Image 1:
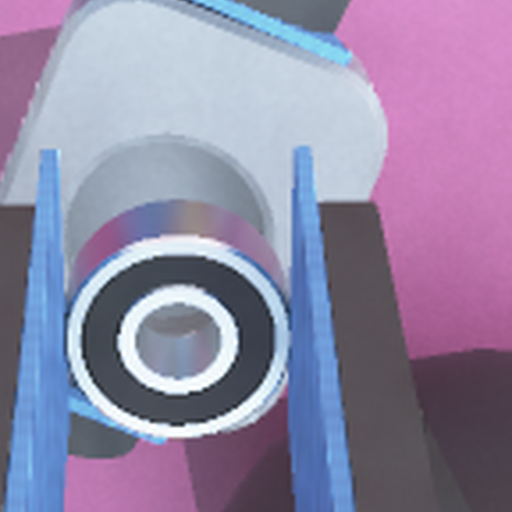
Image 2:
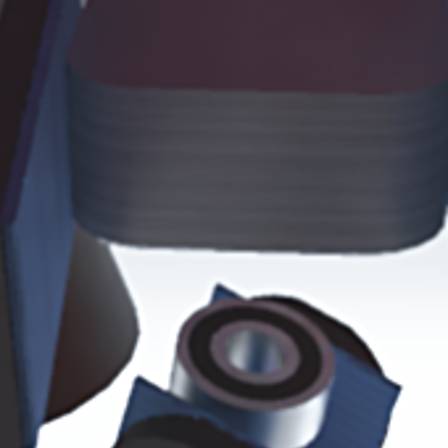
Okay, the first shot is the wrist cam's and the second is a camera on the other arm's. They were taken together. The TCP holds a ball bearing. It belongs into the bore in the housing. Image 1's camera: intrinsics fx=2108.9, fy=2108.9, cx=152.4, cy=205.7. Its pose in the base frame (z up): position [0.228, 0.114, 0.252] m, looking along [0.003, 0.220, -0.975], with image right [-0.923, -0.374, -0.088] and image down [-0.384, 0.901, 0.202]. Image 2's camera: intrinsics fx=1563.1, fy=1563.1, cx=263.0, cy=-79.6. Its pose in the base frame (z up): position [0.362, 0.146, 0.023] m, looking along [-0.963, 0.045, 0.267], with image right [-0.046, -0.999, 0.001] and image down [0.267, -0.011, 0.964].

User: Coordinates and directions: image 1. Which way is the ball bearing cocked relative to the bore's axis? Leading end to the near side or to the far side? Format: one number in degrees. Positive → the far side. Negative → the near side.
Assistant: -11
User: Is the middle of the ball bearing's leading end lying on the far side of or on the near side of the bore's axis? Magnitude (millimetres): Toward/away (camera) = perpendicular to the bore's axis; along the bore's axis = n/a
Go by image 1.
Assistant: near side, 1.2 mm
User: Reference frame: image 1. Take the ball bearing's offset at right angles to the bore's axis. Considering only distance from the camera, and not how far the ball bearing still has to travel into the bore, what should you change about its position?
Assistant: Move it farther from the camera
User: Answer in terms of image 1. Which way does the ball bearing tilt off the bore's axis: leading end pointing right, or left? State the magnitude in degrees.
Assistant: left, 1°
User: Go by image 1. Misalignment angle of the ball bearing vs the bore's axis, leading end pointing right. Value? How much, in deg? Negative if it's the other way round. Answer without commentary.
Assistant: -1
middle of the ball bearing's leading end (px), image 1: (176, 300)
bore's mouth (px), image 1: (164, 243)
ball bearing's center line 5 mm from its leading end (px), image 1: (178, 333)
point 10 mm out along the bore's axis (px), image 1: (163, 277)
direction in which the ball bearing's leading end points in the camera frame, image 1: [-0.01, -0.42, 0.91]
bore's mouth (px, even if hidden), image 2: (240, 174)
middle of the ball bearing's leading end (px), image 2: (255, 351)
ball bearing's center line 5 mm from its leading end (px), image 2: (247, 390)
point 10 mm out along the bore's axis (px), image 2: (240, 266)
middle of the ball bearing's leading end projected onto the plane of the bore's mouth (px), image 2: (256, 173)
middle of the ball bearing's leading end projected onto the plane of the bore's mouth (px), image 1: (176, 228)
